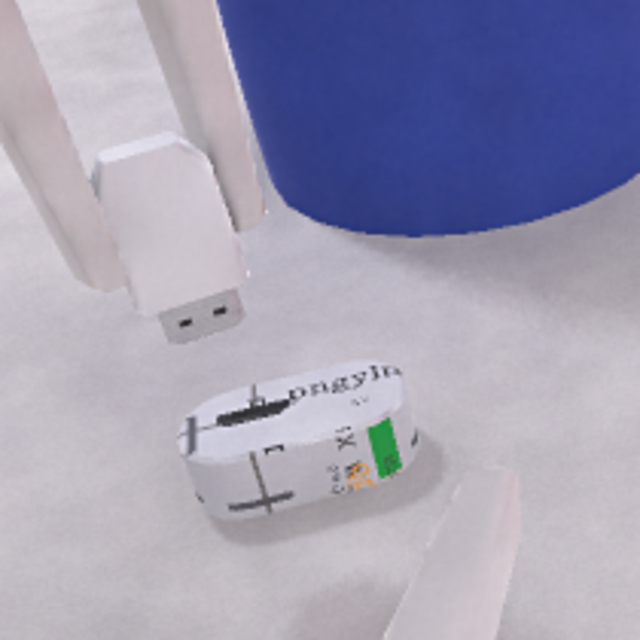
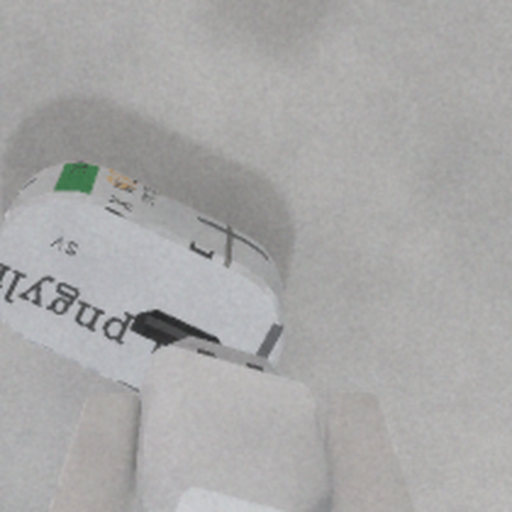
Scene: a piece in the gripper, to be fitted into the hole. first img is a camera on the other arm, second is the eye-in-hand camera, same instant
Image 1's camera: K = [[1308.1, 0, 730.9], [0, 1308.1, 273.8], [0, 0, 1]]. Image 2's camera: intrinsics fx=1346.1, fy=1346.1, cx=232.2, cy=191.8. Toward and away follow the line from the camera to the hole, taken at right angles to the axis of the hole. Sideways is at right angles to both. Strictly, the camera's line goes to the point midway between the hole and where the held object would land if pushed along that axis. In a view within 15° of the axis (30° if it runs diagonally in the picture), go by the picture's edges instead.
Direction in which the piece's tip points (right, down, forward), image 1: [0.07, 0.81, 0.57]
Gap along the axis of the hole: 28.0 mm
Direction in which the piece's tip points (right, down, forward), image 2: [-0.05, -0.28, 0.96]
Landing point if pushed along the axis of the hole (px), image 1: [246, 448]
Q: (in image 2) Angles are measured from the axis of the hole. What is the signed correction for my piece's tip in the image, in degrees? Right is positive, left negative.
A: 3°
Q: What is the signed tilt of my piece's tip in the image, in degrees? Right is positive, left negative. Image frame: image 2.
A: -3°
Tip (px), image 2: [223, 362]
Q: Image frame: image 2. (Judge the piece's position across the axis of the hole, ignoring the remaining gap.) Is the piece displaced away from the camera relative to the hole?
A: No
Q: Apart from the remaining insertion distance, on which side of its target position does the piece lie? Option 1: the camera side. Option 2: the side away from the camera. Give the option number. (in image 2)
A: 1
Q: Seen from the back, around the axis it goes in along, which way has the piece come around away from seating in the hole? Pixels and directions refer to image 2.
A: Counterclockwise
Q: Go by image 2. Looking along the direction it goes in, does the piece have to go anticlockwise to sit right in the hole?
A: No
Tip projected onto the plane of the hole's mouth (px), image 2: [226, 277]
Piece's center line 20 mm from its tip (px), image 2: [230, 436]
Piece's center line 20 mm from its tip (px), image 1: [173, 238]
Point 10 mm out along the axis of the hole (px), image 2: [177, 367]
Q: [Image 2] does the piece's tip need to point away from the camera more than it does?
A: no
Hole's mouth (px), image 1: [253, 413]
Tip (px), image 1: [207, 329]
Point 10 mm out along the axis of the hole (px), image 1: [240, 373]
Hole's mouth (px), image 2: [180, 337]
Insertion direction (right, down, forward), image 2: [0.01, -0.31, 0.95]
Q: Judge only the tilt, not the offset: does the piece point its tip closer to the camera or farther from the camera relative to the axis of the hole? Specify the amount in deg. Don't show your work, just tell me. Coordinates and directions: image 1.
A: 3° farther
